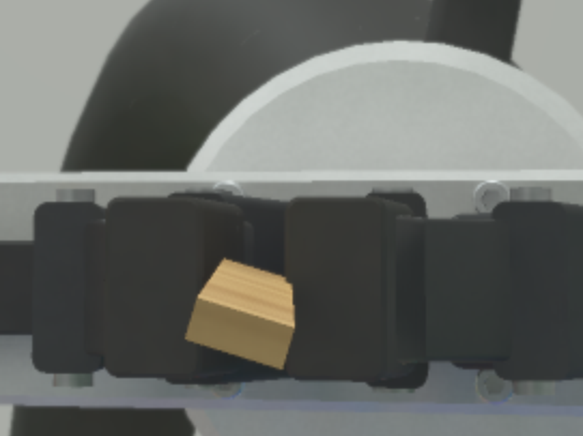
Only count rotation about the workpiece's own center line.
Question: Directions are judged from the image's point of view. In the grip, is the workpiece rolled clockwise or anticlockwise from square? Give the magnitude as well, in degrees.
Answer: 17° clockwise
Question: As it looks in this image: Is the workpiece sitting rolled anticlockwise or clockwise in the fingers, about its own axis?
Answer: Clockwise
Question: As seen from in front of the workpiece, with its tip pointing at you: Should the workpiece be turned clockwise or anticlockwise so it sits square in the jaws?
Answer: Anticlockwise
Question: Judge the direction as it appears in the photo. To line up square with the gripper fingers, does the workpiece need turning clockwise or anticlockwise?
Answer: Anticlockwise
